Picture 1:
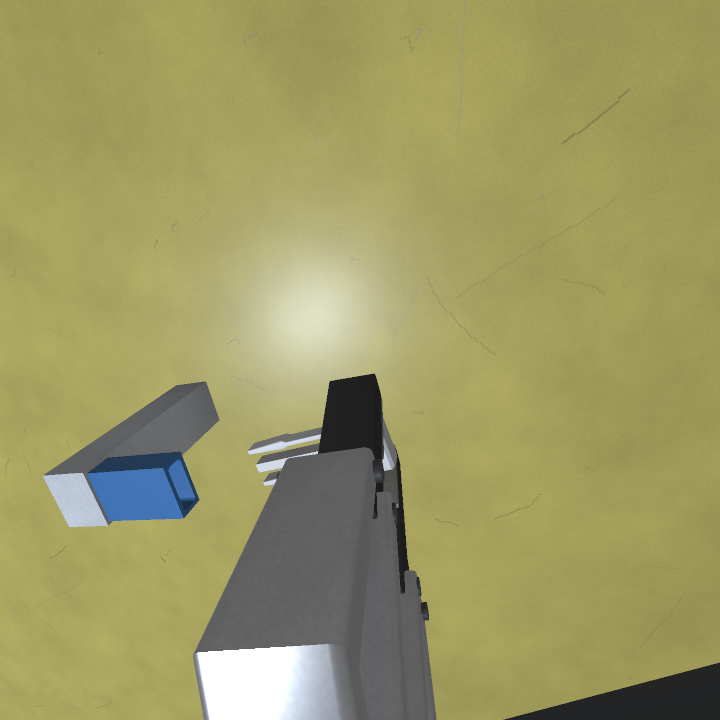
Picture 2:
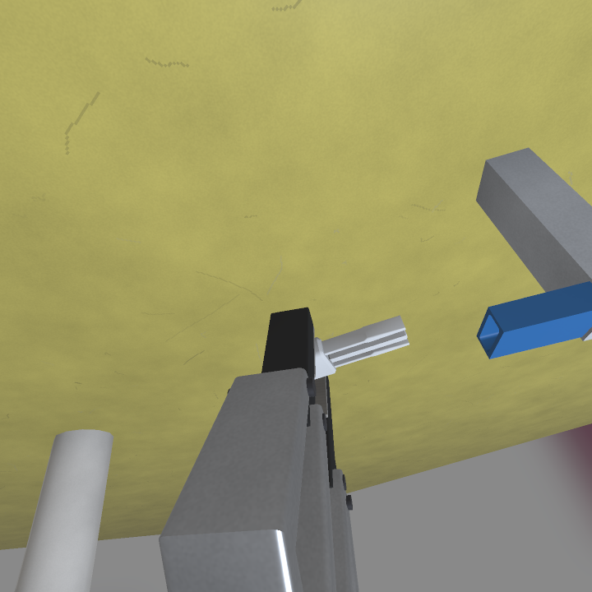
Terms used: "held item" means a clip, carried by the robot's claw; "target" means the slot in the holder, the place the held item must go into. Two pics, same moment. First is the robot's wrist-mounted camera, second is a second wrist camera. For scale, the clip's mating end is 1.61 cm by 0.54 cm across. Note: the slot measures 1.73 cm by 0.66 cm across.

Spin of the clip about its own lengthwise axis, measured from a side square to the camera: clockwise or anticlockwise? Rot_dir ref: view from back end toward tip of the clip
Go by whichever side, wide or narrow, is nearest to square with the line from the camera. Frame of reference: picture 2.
anticlockwise
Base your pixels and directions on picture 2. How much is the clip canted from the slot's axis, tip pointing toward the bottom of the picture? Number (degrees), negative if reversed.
-3
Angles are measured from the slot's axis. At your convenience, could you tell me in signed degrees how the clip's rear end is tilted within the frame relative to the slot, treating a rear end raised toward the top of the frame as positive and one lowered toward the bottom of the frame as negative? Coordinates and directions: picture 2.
-3°
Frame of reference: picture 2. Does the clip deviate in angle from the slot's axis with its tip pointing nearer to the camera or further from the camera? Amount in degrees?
nearer, 7 degrees
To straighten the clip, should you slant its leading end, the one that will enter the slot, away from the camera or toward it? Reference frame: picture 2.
away
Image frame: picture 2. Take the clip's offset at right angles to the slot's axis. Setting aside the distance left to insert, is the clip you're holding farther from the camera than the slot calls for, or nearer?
Farther
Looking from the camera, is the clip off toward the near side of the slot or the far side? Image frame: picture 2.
Far side
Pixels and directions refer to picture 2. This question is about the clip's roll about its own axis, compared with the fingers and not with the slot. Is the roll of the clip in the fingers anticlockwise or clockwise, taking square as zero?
clockwise
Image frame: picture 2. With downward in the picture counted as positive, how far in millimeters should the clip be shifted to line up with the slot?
+8.3 mm
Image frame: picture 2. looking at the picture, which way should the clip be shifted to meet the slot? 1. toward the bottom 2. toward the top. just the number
1
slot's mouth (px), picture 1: (182, 484)
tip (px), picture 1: (259, 464)
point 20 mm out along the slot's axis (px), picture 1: (232, 481)
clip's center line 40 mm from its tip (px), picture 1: (365, 441)
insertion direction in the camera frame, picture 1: [-0.95, 0.13, 0.27]
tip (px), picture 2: (405, 330)
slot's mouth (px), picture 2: (488, 334)
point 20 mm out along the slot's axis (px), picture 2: (430, 348)
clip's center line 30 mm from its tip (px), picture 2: (327, 355)
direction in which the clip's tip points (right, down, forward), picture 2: [0.92, -0.34, -0.20]
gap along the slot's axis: 25.7 mm
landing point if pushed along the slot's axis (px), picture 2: (475, 312)
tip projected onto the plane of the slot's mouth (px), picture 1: (197, 468)
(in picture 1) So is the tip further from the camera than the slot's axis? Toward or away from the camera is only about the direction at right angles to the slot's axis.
yes
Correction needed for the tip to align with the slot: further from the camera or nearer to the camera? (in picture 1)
nearer
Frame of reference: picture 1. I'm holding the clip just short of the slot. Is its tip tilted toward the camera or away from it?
Away from the camera.
